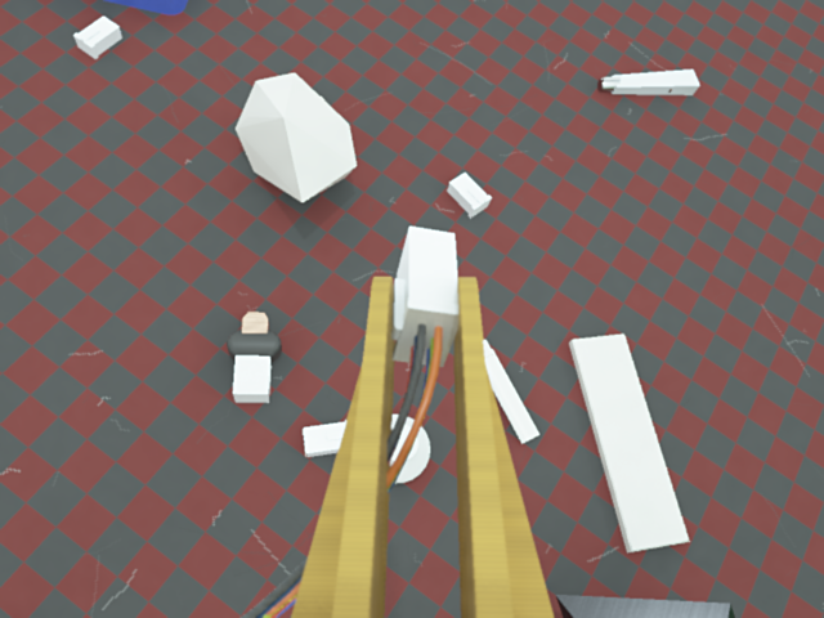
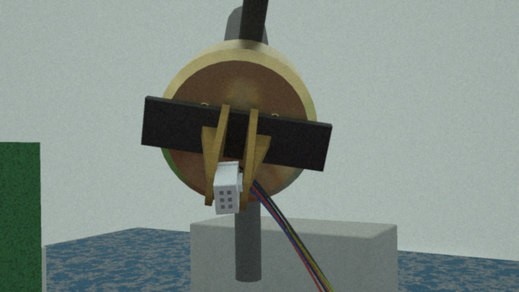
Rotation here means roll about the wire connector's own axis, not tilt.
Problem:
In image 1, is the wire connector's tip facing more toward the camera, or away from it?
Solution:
away
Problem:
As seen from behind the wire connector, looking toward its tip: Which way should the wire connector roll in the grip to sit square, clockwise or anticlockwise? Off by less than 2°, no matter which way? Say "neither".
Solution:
anticlockwise
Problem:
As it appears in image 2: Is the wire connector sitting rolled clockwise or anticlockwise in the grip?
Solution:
anticlockwise
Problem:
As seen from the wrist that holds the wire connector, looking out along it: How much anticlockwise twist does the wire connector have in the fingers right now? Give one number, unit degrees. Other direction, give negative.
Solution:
-12
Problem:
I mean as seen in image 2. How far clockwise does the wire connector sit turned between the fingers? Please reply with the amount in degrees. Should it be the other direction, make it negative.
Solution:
-12
